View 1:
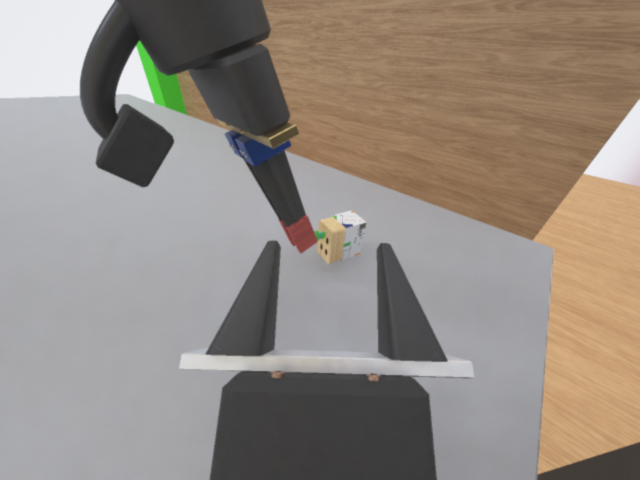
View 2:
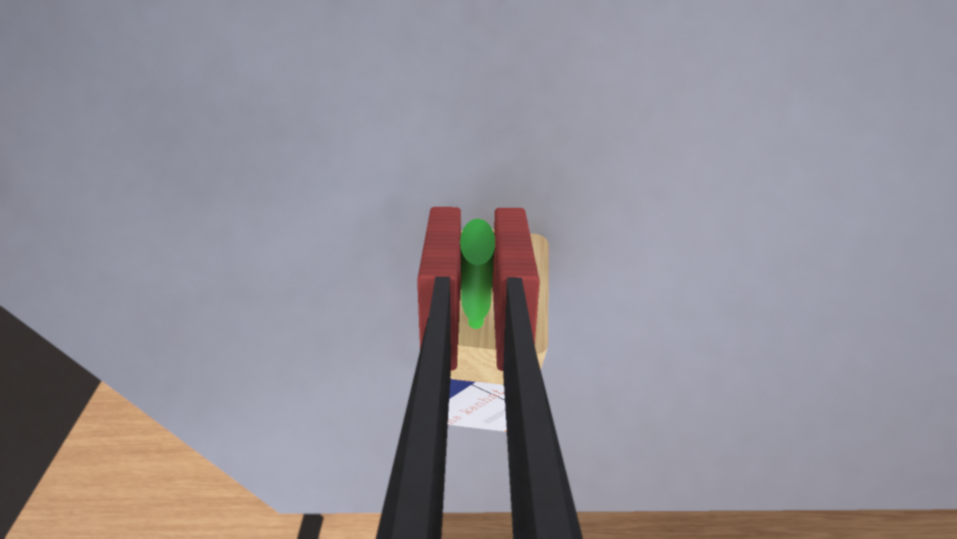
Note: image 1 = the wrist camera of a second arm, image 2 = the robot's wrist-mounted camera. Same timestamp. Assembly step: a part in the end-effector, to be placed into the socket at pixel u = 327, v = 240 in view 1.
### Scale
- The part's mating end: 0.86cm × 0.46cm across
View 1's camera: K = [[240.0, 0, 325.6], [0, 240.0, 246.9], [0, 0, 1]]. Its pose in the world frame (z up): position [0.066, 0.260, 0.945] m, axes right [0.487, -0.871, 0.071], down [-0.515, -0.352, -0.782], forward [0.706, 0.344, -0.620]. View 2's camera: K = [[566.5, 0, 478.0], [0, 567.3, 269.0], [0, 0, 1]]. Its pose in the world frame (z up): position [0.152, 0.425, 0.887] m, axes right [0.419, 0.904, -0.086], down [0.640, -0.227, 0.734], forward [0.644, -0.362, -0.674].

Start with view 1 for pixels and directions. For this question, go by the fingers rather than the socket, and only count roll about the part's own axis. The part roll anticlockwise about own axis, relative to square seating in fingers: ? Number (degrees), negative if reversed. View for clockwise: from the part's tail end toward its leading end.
0
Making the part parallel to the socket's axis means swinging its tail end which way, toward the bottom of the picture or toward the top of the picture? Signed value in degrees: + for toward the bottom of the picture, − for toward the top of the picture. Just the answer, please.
5
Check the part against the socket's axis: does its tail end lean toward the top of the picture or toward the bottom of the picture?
Up
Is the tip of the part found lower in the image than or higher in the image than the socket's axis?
Higher
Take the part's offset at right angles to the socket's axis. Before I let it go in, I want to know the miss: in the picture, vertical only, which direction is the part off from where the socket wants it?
Up
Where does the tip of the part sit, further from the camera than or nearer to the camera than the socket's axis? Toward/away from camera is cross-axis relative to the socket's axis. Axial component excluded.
Nearer
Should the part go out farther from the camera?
Yes
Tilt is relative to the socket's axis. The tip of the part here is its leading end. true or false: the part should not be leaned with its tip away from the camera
true
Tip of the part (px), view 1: [324, 234]
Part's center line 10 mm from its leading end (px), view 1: [317, 236]
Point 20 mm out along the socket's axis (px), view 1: [312, 245]
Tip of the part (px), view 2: [475, 316]
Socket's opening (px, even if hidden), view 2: [478, 298]
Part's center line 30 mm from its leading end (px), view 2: [477, 257]
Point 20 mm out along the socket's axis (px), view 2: [483, 254]
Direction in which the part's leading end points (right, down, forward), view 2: [-0.02, 0.56, 0.83]
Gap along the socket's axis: 4.7 mm
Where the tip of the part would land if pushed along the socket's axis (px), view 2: [474, 326]
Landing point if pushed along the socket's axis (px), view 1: [327, 233]
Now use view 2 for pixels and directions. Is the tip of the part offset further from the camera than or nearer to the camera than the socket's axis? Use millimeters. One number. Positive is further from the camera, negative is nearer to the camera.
-10.6
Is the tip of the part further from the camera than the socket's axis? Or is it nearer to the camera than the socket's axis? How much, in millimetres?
Nearer, 10.6 mm
